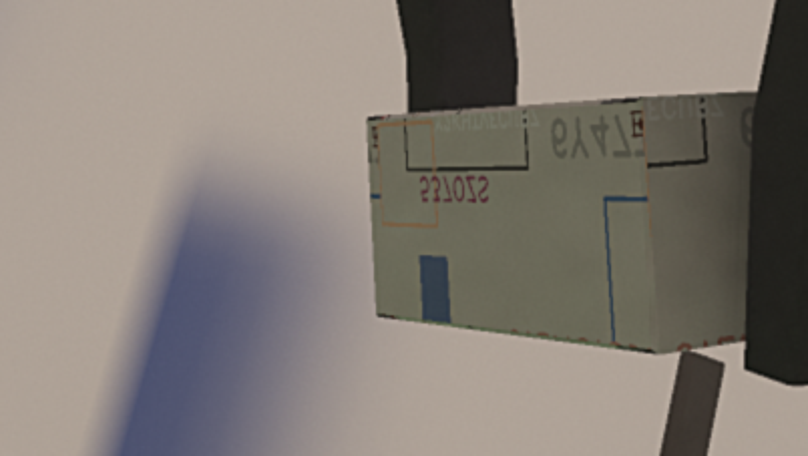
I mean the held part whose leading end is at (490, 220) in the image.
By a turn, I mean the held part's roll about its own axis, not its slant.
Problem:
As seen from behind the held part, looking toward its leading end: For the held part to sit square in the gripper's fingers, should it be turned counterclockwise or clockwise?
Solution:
counterclockwise
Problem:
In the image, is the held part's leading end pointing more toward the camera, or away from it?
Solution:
toward
